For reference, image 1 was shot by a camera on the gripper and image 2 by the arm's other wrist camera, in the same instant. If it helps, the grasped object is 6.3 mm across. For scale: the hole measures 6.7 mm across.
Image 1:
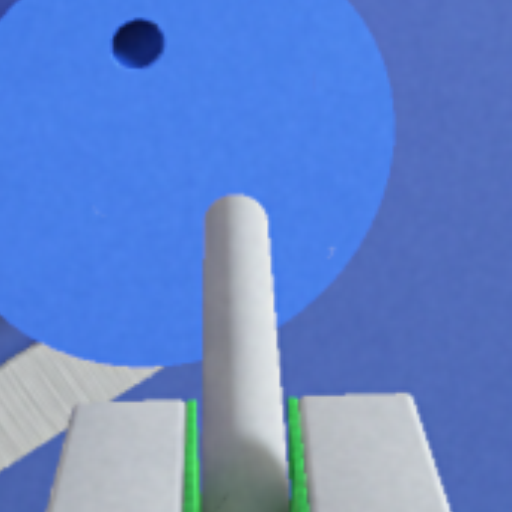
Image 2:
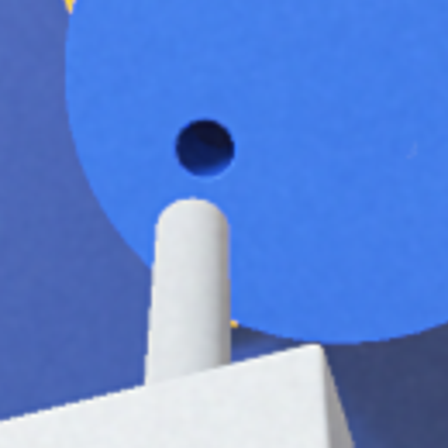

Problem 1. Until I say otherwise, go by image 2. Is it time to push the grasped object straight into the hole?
Not yet. Tilt the grasped object's tail end 4° left and 14° up in the image, pivoting on its tip. Shift the grasped object 3 mm left and 1 mm down in the image. Then push it straight in.
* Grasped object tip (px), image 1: (235, 223)
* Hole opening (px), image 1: (137, 45)
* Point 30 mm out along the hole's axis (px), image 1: (196, 137)
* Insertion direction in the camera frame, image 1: [-0.25, -0.26, 0.93]
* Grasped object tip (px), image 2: (193, 231)
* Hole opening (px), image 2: (205, 149)
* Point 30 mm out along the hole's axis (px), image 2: (180, 203)
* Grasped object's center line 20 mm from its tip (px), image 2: (189, 351)
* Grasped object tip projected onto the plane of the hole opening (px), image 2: (227, 143)
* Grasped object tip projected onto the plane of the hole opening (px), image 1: (138, 64)
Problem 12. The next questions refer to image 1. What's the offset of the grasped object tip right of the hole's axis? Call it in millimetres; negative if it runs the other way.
0
